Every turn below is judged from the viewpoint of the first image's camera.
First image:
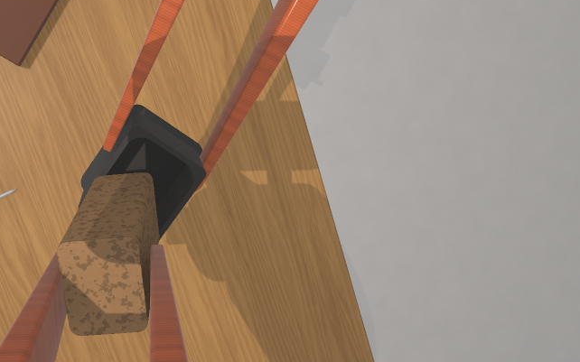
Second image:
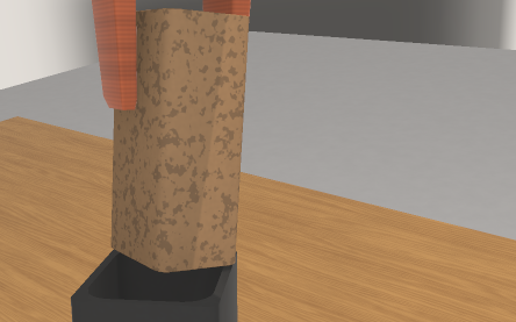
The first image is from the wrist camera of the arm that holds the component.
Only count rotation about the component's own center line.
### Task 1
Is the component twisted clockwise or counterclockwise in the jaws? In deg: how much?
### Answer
counterclockwise, 5 degrees
